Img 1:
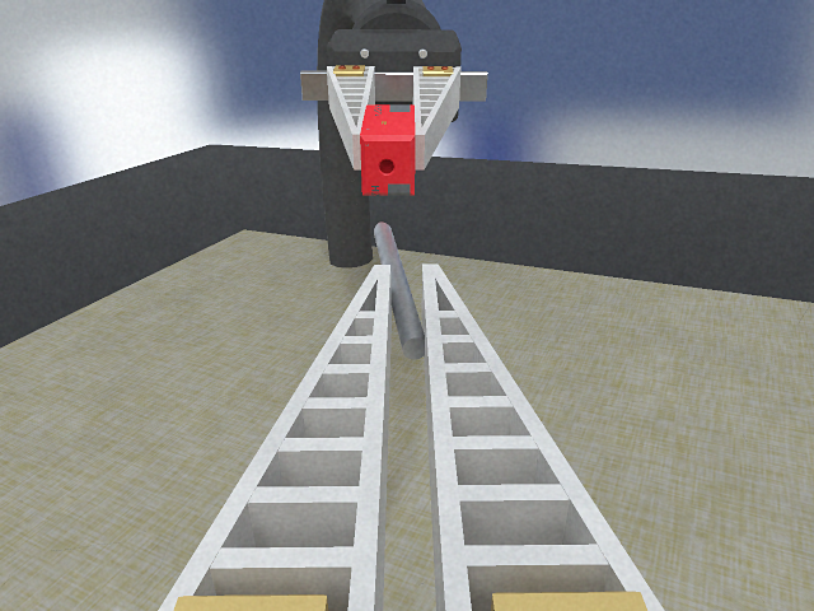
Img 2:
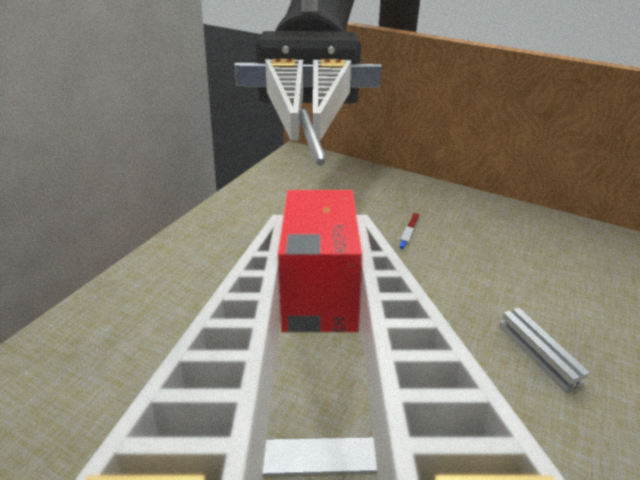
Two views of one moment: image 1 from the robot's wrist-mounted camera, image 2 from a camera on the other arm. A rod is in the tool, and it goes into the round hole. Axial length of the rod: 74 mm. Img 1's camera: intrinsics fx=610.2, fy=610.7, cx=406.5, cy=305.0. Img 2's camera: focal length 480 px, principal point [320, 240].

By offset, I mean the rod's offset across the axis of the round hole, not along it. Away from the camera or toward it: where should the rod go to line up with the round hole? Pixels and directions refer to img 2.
Away from it
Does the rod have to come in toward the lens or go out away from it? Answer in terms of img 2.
out
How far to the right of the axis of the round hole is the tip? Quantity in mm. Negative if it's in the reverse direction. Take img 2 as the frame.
-0.1
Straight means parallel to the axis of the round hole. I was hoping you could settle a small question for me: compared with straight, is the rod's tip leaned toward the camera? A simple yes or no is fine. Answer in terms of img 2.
No
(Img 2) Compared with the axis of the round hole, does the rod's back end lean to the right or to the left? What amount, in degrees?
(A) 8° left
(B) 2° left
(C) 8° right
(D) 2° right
A
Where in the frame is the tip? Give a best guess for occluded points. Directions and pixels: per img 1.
[381, 227]
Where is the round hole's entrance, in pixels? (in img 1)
[386, 167]
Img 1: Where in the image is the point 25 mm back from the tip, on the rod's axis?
[390, 259]
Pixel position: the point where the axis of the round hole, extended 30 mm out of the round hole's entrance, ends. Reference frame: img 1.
[384, 195]
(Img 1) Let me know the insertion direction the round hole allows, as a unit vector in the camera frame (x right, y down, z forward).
[0.00, -0.55, 0.84]
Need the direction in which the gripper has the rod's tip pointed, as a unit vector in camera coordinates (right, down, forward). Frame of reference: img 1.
[-0.14, -0.48, 0.86]
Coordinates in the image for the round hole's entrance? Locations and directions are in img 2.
[321, 220]
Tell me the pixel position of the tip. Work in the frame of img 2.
[320, 162]
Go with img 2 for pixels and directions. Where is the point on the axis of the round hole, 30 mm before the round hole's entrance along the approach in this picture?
[321, 189]
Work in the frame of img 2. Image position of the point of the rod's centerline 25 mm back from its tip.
[313, 143]
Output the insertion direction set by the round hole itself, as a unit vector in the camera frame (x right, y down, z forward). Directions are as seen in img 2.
[0.00, 0.47, -0.88]
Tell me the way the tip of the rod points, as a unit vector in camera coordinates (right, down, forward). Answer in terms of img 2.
[0.14, 0.53, -0.84]
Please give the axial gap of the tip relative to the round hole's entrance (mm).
60.3
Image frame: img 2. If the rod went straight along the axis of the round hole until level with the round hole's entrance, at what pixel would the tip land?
[321, 216]
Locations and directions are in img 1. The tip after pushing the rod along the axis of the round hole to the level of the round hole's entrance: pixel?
[386, 163]
